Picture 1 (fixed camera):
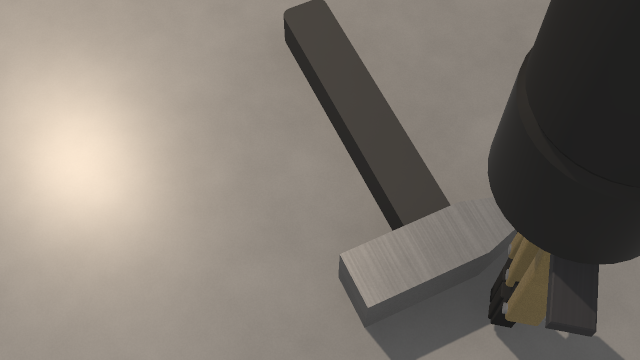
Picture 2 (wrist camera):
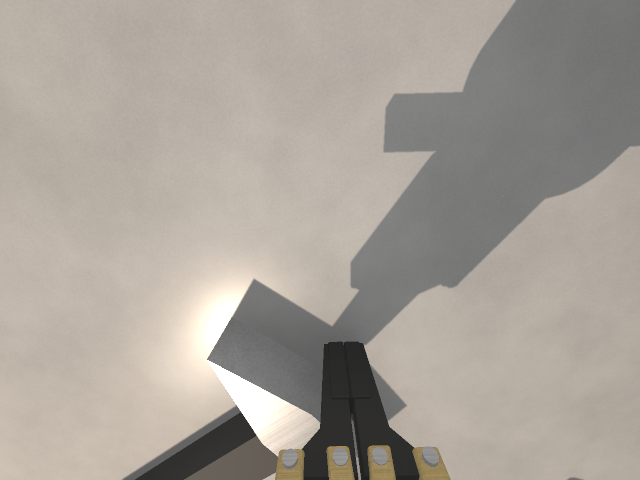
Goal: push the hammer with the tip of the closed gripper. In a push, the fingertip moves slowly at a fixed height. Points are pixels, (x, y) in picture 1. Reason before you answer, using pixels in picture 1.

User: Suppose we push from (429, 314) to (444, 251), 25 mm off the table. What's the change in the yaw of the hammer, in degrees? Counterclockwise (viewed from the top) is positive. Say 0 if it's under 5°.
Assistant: Center of mass: (429, 241)
Looking along the push, its line passes 8 mm right of the center of mass.
The fingertip meets that side 42° from head-on, so it slides along it, and the force ends up near the center of mass.
Answer: 0
